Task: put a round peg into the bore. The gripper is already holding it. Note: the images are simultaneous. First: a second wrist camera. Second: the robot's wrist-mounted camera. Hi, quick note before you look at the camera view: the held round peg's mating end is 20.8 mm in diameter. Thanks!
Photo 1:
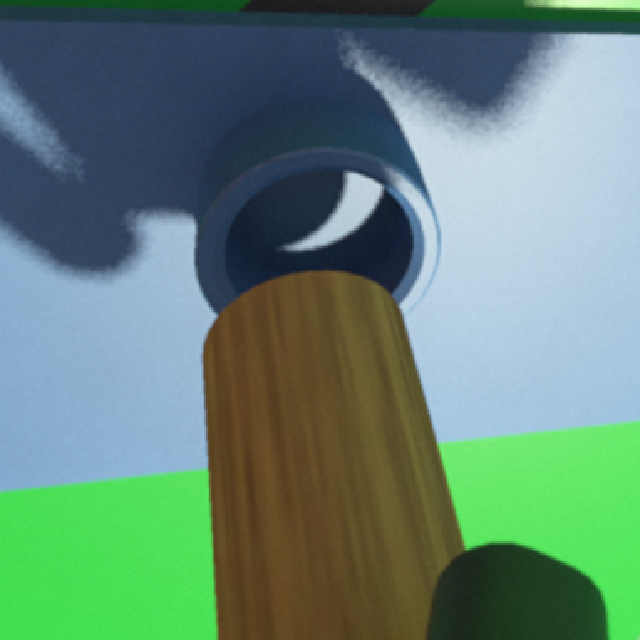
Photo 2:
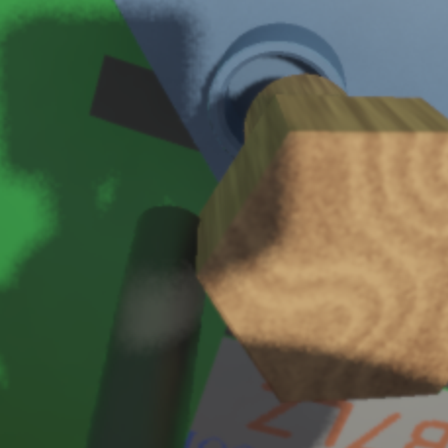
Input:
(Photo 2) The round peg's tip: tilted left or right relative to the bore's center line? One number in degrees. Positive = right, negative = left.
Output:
-6
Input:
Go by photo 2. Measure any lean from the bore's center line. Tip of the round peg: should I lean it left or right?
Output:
Right.
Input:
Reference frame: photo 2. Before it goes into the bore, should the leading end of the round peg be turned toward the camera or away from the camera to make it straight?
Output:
toward
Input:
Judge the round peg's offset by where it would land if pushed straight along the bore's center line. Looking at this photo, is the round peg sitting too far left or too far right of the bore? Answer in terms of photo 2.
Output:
It's sitting too far right.
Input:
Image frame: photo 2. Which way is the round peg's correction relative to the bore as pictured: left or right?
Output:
Left
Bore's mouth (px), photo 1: [322, 256]
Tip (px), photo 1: [307, 345]
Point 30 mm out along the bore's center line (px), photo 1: [347, 432]
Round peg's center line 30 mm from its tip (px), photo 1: [349, 601]
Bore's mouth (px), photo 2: [277, 110]
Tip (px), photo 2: [302, 131]
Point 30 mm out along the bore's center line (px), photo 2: [270, 175]
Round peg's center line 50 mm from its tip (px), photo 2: [350, 233]
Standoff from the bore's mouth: 10.8 mm
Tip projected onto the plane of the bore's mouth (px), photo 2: [302, 110]
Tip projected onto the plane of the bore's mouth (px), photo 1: [301, 289]
